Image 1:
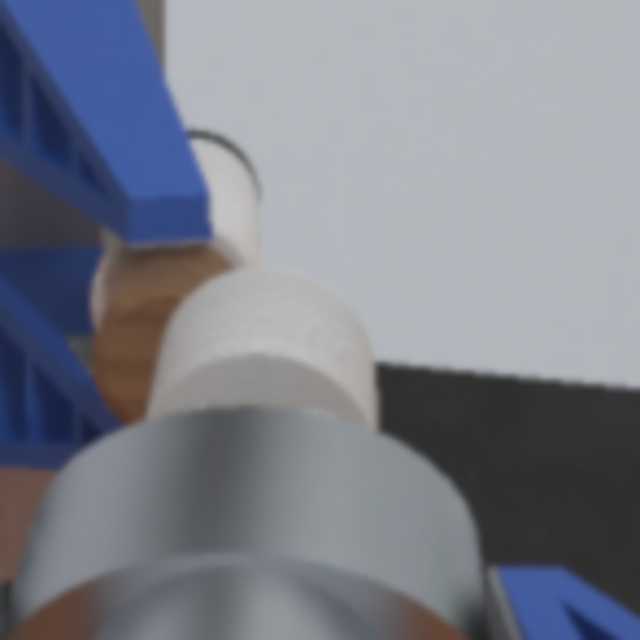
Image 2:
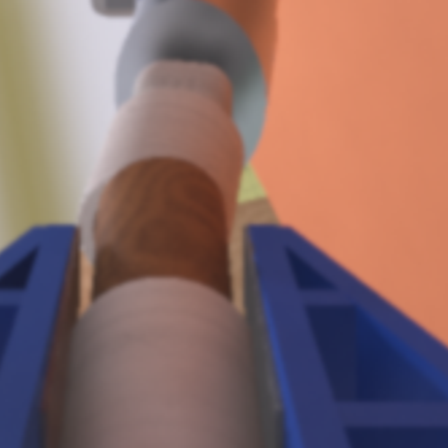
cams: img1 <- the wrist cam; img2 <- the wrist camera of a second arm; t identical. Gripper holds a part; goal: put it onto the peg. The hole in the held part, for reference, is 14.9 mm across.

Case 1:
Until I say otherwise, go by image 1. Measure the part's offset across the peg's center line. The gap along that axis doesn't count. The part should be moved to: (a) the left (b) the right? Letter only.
a
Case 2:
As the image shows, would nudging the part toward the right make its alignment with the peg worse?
Yes
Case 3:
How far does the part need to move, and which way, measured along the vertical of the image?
1.4 mm toward the bottom
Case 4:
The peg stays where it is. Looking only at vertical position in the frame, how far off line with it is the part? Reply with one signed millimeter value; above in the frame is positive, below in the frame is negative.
+1.4 mm
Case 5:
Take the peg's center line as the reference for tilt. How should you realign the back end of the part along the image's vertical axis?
Tilt it up
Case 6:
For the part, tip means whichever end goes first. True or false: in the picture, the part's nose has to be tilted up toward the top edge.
False
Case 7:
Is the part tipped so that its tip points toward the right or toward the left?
Its tip points toward the right.
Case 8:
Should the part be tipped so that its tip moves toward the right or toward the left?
Its tip should move toward the left.
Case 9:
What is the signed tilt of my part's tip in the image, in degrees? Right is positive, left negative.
3°
